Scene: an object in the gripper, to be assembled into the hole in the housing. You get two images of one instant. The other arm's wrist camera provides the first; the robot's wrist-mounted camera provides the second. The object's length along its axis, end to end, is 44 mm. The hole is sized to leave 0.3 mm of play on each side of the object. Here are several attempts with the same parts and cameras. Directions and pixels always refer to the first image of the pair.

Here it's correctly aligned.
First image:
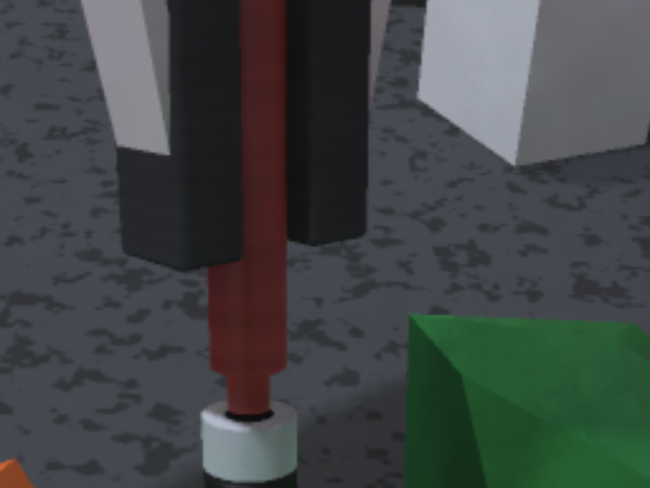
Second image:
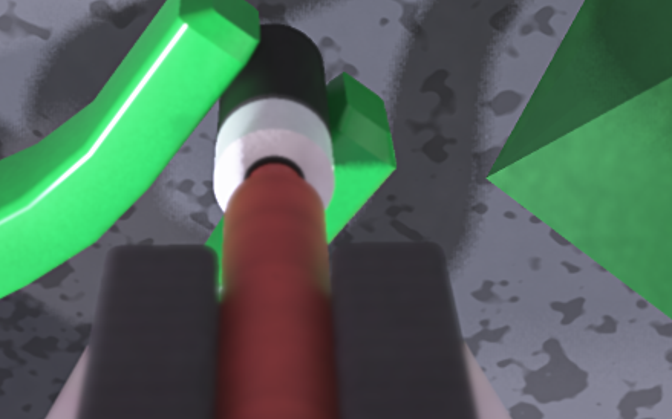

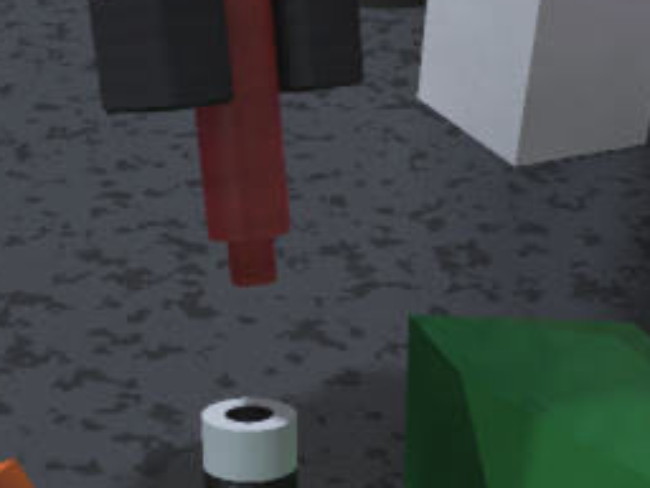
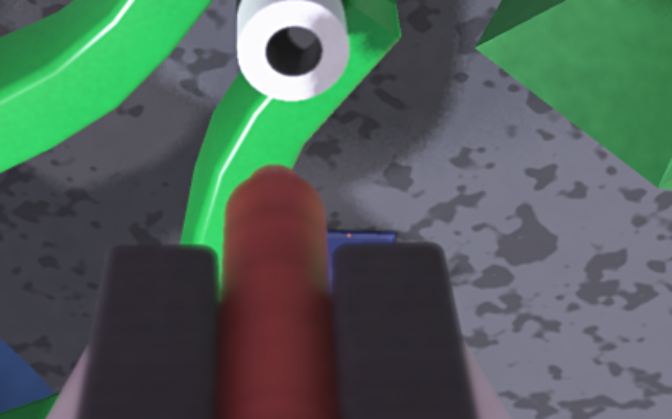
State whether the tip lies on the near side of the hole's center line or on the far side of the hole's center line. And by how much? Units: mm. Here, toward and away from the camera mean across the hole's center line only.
Near side, 4.8 mm
